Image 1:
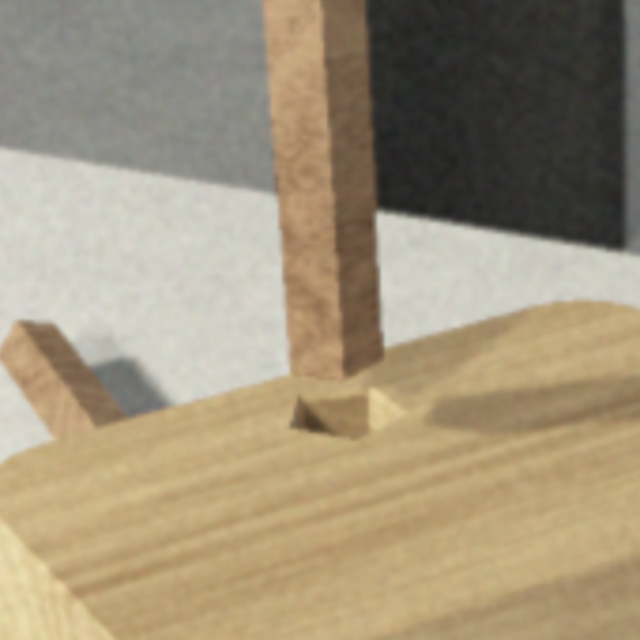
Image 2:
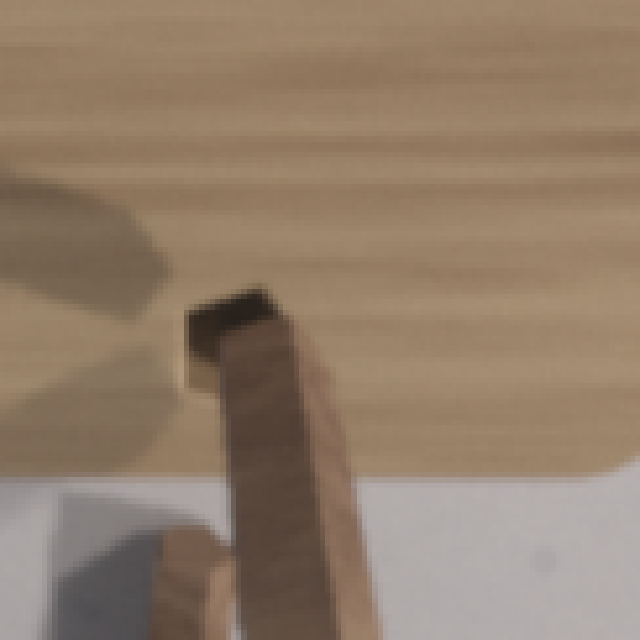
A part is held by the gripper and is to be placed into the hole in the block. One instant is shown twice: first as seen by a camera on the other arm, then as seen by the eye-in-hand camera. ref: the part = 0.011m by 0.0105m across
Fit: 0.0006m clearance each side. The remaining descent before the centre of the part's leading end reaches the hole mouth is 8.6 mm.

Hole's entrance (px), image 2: [238, 352]
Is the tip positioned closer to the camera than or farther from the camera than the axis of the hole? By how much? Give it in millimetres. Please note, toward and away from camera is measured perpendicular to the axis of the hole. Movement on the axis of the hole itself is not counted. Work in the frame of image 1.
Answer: 4 mm closer
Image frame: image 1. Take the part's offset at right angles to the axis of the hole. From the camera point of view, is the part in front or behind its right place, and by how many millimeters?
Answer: In front, 4 mm
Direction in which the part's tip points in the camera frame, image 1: [0.07, 0.92, 0.37]
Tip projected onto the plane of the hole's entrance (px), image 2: [265, 319]
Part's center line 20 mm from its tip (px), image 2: [288, 507]
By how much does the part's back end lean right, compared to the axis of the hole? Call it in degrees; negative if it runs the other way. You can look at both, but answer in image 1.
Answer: -1
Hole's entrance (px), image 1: [344, 412]
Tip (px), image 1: [334, 361]
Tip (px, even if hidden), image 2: [270, 369]
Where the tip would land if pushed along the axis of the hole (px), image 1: [337, 429]
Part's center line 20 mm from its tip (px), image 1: [324, 201]
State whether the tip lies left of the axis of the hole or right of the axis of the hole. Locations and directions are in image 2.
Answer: Right
